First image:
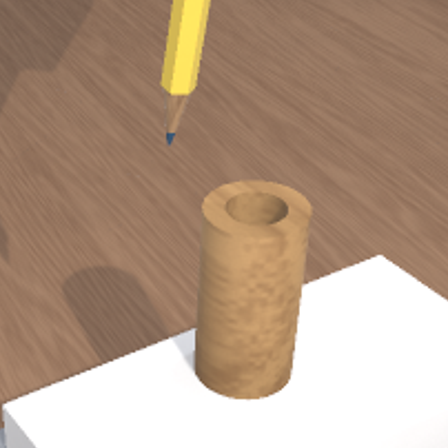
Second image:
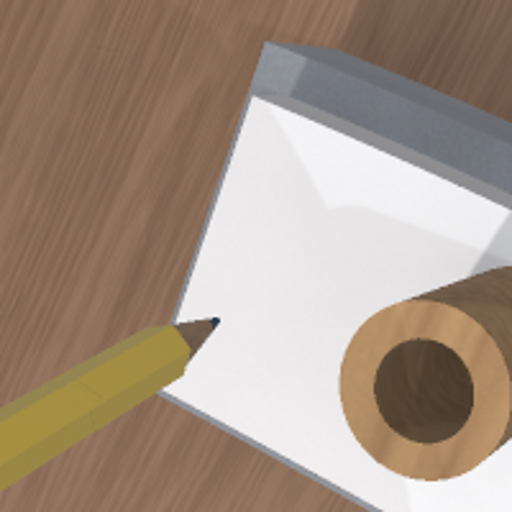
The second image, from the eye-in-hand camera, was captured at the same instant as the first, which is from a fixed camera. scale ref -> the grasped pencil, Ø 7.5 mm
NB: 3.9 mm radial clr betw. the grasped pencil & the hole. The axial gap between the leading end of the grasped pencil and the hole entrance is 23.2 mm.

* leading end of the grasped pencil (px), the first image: [168, 144]
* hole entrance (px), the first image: [256, 208]
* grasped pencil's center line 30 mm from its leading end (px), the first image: [188, 21]
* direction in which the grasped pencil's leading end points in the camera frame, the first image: [-0.05, 0.73, 0.68]
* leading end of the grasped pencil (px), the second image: [217, 320]
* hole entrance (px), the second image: [423, 391]
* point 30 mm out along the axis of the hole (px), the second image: [347, 434]
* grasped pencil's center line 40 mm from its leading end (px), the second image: [55, 415]
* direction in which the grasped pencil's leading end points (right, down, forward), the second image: [0.56, -0.38, 0.74]
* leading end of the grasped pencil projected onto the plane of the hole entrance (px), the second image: [288, 299]
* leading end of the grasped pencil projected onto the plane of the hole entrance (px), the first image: [166, 231]
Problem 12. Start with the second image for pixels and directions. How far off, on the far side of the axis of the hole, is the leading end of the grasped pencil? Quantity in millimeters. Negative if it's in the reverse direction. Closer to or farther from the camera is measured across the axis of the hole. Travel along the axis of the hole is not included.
14.3
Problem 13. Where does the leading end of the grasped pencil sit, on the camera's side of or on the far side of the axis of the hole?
far side
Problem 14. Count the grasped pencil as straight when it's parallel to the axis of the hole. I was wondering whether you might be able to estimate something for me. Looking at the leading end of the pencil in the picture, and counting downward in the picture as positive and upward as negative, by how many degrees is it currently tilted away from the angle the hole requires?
-7°
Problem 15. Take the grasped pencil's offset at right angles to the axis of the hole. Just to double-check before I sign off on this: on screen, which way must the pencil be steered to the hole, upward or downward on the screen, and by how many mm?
Downward, 19.7 mm
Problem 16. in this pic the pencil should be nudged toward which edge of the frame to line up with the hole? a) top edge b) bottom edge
b
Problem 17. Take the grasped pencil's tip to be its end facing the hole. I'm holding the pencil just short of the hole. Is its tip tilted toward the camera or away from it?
Toward the camera.
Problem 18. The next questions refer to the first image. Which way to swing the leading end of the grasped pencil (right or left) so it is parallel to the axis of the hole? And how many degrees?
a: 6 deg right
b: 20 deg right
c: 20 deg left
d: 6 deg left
a
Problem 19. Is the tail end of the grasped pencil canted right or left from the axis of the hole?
right
